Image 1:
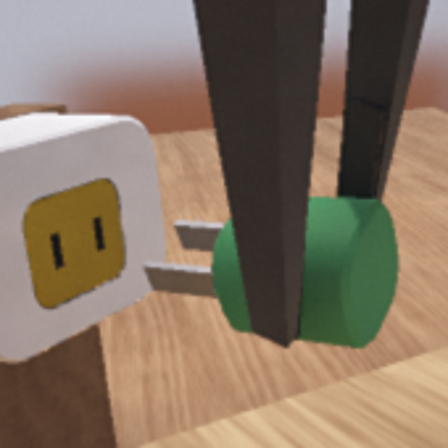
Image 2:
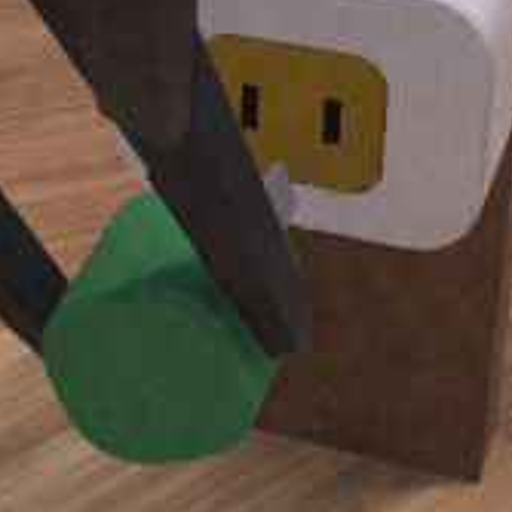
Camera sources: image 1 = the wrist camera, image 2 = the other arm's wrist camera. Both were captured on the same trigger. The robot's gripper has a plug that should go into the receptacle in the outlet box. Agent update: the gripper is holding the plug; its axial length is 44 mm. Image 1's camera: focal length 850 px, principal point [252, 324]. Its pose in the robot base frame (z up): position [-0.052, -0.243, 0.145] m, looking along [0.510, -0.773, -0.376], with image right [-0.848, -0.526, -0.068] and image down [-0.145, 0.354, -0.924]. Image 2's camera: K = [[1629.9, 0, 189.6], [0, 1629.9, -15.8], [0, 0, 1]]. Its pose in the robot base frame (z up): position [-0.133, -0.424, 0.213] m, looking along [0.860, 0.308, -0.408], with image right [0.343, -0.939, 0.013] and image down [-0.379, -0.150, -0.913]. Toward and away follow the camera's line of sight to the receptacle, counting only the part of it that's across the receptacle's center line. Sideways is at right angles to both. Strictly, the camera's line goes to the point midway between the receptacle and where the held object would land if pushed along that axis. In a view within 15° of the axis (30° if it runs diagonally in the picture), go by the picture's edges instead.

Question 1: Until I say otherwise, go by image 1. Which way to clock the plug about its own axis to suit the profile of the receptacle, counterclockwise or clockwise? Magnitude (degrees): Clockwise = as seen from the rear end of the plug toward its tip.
22° clockwise
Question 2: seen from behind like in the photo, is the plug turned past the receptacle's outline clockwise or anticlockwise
anticlockwise
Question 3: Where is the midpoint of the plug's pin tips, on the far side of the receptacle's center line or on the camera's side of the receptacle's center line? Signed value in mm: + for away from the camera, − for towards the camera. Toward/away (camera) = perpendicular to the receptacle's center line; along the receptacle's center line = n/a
0.1
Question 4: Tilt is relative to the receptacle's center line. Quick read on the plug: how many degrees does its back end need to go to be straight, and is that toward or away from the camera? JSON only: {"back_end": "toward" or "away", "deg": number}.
{"back_end": "toward", "deg": 3}
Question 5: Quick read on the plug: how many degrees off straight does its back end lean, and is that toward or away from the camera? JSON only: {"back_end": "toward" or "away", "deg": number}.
{"back_end": "away", "deg": 3}
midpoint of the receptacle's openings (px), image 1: [78, 242]
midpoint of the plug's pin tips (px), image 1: [163, 254]
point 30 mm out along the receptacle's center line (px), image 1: [195, 257]
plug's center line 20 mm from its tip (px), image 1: [253, 263]
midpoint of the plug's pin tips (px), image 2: [242, 189]
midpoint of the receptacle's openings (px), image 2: [290, 114]
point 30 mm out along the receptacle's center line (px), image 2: [224, 216]
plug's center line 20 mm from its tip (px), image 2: [202, 268]
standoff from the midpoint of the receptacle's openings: 22.3 mm
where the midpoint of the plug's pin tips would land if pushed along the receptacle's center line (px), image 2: [290, 116]
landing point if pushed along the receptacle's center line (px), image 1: [78, 243]
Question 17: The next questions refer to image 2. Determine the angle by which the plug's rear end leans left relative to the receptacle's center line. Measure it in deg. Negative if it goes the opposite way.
-3
